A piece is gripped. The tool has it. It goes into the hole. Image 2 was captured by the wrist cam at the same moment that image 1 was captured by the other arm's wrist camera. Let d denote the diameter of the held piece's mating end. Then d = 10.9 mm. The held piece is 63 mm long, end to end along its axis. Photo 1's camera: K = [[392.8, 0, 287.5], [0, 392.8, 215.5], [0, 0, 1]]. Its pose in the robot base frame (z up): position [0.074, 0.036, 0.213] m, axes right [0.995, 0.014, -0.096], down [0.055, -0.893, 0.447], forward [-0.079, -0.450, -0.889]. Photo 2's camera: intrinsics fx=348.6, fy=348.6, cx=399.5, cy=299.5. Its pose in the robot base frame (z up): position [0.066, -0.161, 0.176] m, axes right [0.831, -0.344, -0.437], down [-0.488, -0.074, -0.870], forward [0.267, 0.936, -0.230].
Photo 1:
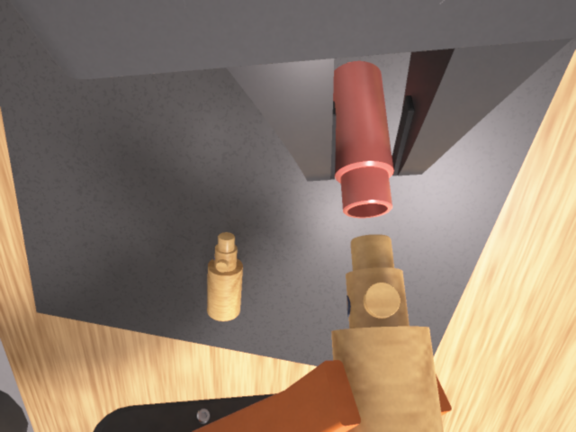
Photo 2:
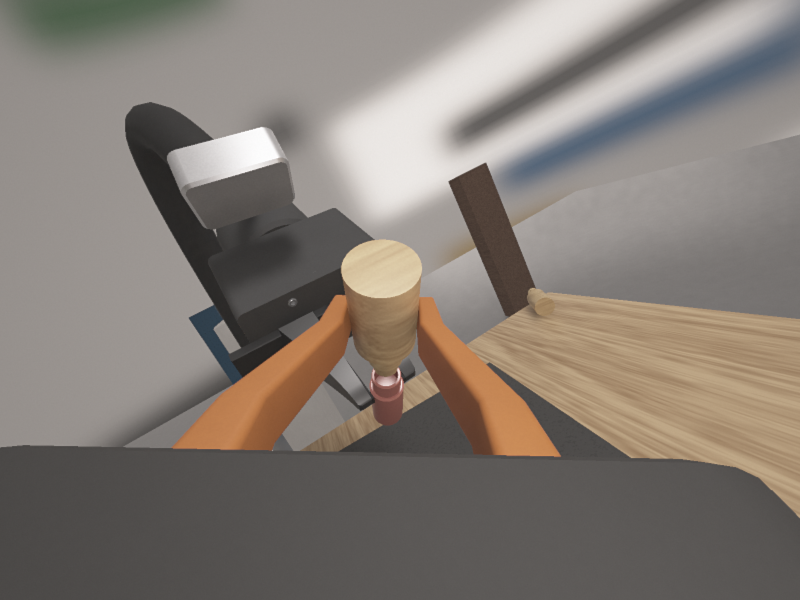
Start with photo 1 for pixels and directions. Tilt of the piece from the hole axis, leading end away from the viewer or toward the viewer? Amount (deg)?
0 degrees

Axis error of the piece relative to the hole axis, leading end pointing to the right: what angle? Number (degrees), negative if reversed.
0
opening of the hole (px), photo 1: (367, 210)
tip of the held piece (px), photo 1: (370, 239)
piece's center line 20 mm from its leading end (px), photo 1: (377, 315)
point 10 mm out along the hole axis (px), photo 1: (370, 245)
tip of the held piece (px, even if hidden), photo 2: (385, 366)
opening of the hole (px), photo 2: (386, 374)
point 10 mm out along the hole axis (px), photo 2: (385, 364)
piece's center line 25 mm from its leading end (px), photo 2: (384, 335)
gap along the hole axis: 8.5 mm
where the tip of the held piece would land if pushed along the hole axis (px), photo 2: (386, 374)
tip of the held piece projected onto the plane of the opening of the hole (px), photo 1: (367, 210)
